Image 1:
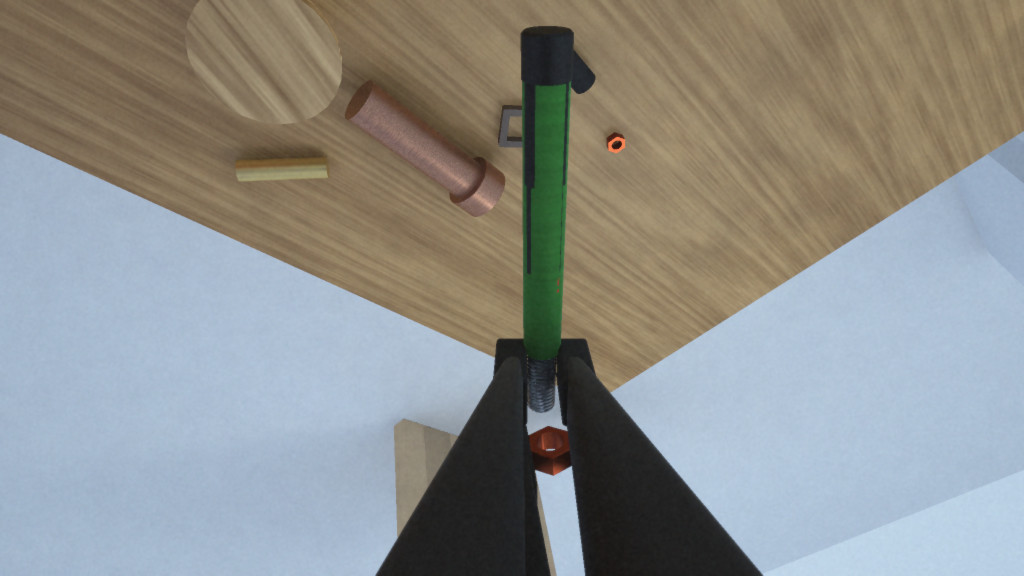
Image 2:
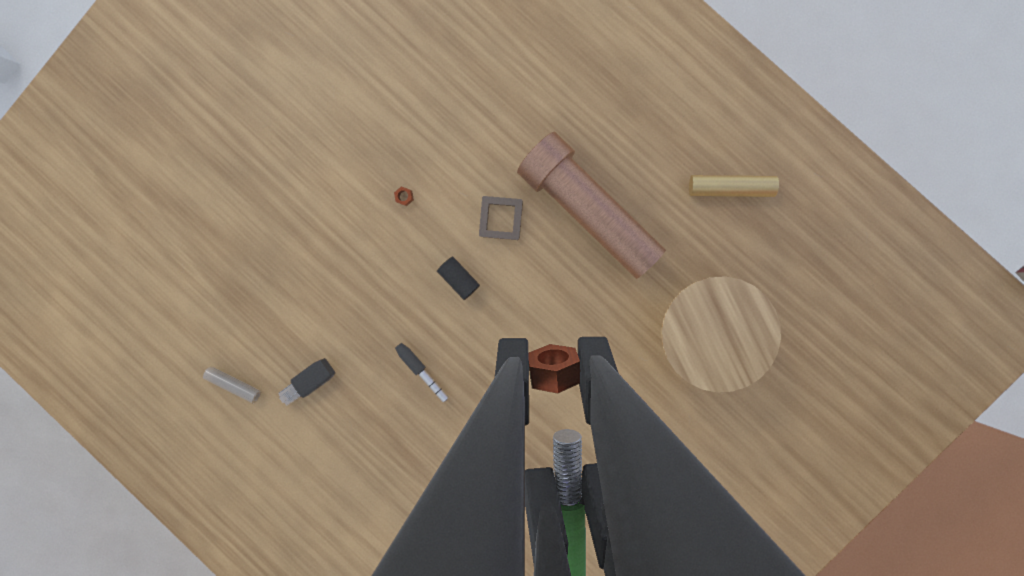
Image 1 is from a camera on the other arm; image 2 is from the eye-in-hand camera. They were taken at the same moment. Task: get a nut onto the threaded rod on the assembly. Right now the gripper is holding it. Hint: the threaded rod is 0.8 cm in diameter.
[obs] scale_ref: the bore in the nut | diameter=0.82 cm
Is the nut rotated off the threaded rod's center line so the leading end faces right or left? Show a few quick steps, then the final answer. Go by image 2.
Leading end at [554, 379]
10 mm back along its center line: [552, 346]
If it were straight, that would be at [554, 344]
The difference has a component of 1.8 px left
At about 3.87 px/mm, that's 1.8 / 3.87 = 0.5 mm
Its rear end leans asin(0.5 / 10) = 3° that way, so its leading end points right
So: Right
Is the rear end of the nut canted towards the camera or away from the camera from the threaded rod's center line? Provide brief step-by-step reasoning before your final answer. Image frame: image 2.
If it were straight, the nut would be seen about 65° from end-on
It's seen about 59° from end-on
Its rear end leans 65 - 59 = 6° towards the camera, so its leading end points away from the camera
So: Towards
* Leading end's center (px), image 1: [550, 441]
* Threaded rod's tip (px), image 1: [541, 403]
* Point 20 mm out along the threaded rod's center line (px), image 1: [540, 452]
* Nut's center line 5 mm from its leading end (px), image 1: [550, 453]
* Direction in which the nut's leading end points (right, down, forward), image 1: [-0.07, -0.89, -0.46]
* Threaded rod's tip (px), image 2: [567, 435]
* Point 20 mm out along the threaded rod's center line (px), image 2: [566, 367]
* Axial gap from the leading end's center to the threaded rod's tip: 16.4 mm
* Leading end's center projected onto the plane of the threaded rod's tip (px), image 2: [555, 434]
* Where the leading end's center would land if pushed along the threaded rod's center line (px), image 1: [551, 401]
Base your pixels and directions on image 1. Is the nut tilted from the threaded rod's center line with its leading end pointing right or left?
Left
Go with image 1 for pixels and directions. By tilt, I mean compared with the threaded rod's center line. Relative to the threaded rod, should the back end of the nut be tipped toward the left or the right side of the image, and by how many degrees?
Toward the left side, 4 degrees
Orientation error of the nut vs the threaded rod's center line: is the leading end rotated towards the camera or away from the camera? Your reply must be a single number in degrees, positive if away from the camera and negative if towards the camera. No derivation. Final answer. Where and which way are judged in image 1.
6
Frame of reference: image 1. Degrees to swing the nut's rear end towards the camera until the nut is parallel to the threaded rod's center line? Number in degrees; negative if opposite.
-6
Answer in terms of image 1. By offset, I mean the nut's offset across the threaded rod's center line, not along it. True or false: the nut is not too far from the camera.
False
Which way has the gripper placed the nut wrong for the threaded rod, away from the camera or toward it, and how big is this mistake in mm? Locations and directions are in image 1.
Away from the camera, 1.2 mm.
